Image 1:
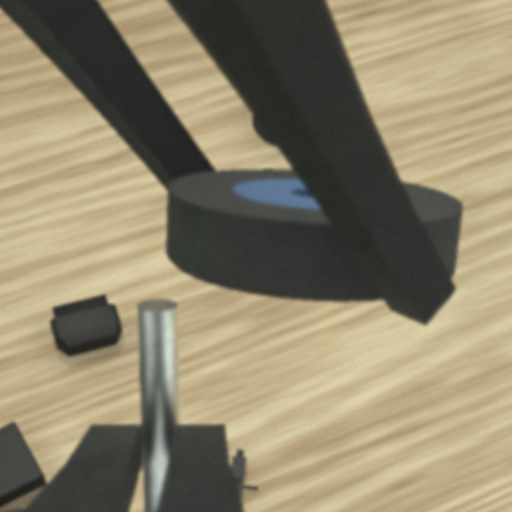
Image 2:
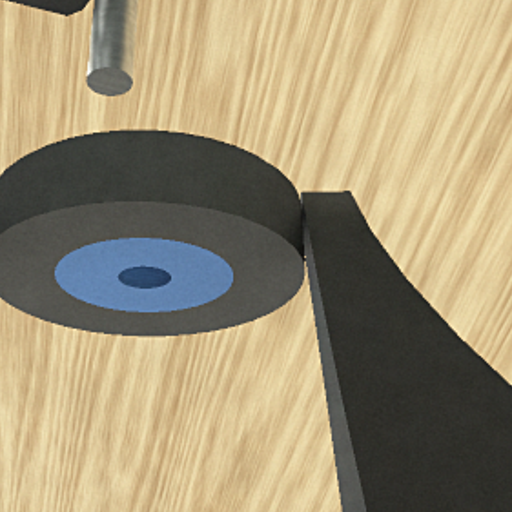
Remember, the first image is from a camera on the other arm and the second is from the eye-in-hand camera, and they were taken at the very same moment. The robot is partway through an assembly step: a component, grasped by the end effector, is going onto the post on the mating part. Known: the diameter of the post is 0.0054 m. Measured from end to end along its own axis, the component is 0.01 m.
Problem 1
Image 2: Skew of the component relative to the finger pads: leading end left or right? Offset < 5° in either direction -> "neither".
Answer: neither
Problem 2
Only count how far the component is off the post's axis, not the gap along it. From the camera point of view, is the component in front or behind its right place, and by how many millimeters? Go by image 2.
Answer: Behind, 25.9 mm
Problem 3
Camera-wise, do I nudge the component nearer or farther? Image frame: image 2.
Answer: nearer
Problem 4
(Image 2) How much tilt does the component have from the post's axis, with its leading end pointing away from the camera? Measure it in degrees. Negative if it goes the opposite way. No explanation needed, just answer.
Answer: -3
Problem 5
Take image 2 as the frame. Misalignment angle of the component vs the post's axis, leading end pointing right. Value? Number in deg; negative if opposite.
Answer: -1
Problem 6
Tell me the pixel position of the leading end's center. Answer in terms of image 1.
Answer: [309, 262]
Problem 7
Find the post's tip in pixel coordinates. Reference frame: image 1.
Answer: [157, 305]
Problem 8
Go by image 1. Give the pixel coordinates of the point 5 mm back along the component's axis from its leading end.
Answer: [311, 229]
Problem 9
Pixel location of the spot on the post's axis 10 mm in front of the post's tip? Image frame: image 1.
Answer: [155, 230]
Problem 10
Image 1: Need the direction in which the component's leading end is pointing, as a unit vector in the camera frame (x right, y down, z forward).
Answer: [-0.06, 0.94, 0.34]
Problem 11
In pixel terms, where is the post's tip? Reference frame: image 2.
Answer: [109, 82]
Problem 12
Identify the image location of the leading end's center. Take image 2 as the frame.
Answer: [147, 208]
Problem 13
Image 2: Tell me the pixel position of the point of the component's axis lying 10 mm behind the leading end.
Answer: [144, 276]
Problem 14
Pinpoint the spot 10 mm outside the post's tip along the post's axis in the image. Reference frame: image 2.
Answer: [103, 152]
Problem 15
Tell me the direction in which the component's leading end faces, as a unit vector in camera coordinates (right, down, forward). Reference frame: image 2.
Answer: [-0.01, -0.83, 0.56]
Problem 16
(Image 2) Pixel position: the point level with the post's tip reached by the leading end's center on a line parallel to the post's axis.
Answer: [147, 200]
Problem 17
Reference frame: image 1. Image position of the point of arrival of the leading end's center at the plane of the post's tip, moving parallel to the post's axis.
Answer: [309, 271]
